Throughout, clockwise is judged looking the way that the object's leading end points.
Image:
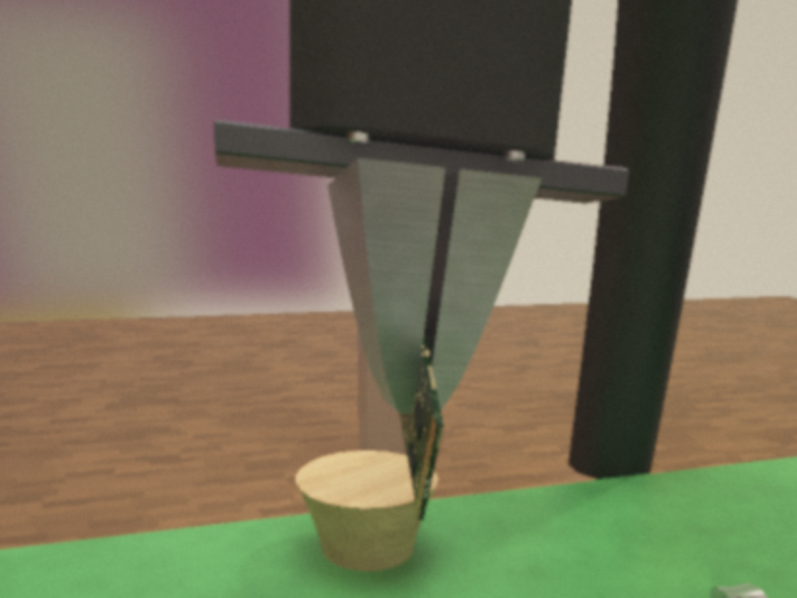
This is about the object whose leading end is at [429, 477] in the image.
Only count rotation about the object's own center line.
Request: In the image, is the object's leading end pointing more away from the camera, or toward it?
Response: toward

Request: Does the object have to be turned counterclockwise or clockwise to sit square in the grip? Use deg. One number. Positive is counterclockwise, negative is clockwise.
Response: +5
